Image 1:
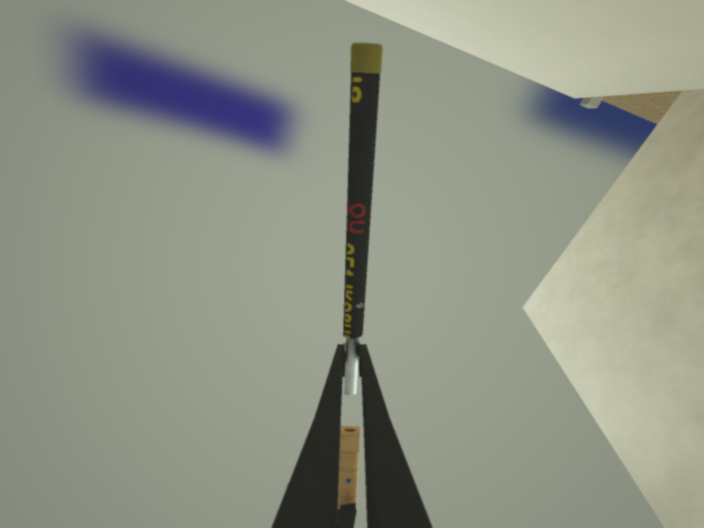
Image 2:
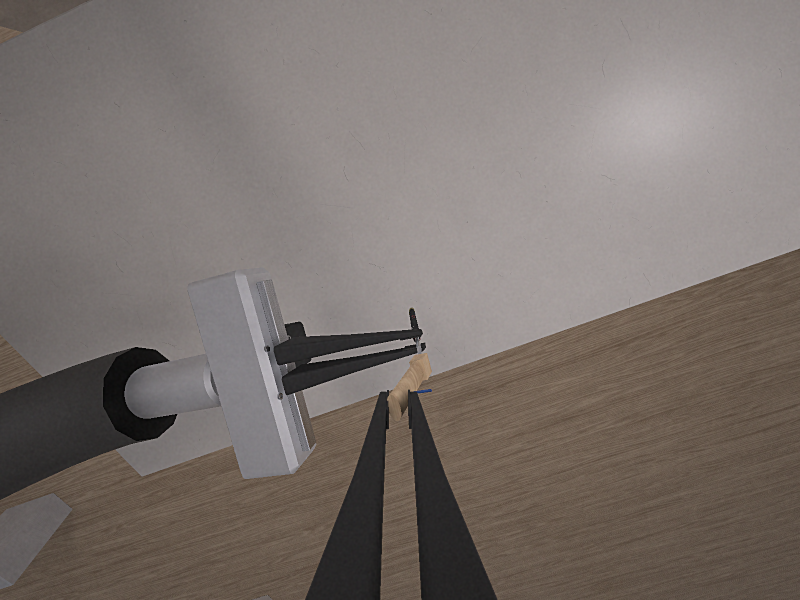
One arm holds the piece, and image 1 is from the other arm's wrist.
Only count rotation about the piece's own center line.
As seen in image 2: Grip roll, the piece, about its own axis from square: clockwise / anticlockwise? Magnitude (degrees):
anticlockwise, 15°

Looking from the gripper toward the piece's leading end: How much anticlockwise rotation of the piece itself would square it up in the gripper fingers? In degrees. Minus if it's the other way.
-15

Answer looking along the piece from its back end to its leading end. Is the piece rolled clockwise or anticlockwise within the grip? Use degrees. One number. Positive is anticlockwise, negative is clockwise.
15

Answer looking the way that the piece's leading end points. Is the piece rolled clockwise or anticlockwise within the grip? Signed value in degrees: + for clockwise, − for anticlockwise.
-15

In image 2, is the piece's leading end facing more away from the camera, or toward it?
away
